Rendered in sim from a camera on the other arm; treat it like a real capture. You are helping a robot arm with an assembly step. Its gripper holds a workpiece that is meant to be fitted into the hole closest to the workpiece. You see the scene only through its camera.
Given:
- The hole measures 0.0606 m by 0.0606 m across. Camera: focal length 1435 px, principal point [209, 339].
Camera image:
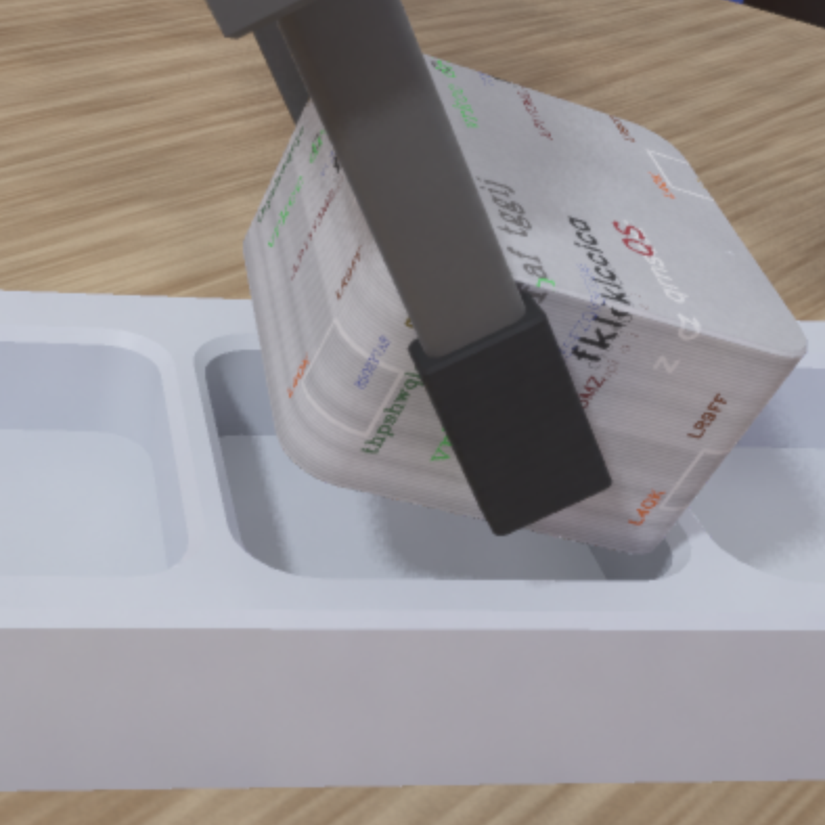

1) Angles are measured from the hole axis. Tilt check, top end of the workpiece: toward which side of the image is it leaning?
Right
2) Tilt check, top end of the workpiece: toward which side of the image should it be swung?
Left
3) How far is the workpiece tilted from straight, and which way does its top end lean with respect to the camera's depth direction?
3 degrees, top end toward the camera
